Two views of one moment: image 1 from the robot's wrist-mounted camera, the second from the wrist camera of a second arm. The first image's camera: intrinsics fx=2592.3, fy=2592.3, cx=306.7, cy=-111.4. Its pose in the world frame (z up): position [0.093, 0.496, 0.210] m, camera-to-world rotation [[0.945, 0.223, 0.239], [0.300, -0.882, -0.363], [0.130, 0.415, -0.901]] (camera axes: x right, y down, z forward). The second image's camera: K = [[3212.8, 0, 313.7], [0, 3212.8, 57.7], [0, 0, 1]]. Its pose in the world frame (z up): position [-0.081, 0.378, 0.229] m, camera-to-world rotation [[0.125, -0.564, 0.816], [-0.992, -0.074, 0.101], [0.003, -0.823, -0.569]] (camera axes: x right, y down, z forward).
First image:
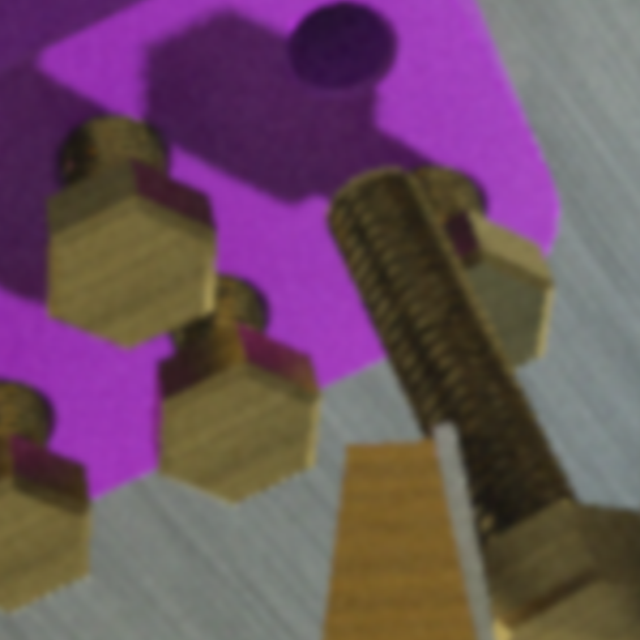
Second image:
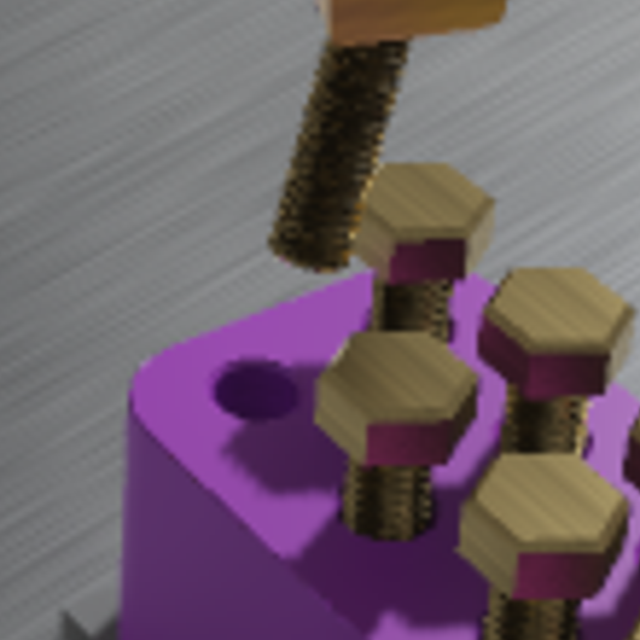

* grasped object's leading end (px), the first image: [371, 202]
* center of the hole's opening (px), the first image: [339, 49]
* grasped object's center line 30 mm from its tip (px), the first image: [529, 530]
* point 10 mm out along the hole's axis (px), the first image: [362, 119]
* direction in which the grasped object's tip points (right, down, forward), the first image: [-0.33, -0.64, 0.69]
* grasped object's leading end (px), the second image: [307, 255]
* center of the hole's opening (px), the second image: [256, 388]
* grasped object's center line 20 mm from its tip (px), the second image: [363, 55]
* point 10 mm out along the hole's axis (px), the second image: [262, 303]
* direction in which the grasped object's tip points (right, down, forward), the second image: [-0.25, 0.92, 0.31]
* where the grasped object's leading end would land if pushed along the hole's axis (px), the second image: [297, 387]
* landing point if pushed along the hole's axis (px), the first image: [336, 91]
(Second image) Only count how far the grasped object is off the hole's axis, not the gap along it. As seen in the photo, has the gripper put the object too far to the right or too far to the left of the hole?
It has put it too far to the right.
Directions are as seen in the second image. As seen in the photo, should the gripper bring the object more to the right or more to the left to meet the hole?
It should bring it more to the left.
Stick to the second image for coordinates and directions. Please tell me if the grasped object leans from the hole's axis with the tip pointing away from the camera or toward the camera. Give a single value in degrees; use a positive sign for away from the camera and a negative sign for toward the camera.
-13
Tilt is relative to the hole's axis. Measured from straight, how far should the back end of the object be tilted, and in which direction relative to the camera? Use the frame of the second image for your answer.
13°, toward the camera
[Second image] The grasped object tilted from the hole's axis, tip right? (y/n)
no
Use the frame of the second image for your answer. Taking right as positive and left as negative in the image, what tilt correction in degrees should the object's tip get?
11°
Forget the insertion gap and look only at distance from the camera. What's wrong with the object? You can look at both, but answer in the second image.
Too far from the camera.
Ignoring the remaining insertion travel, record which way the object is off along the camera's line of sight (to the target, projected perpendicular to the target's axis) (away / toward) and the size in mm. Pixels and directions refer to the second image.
Away, 0.7 mm
